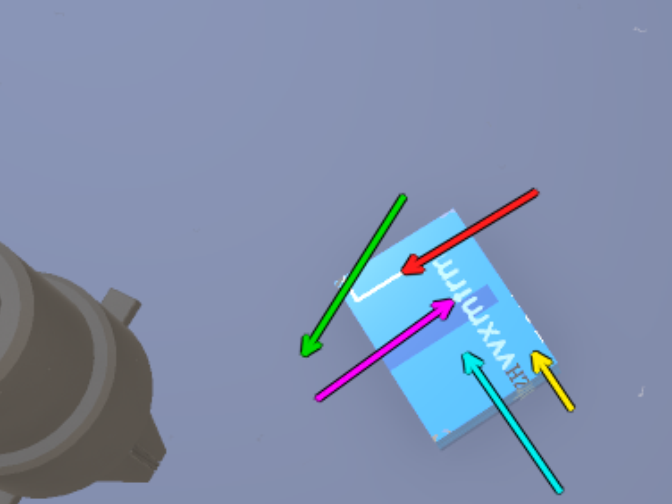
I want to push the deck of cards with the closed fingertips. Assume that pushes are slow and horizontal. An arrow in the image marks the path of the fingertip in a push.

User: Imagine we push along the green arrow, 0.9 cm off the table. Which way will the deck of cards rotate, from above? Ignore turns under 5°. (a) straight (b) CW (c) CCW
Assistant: c
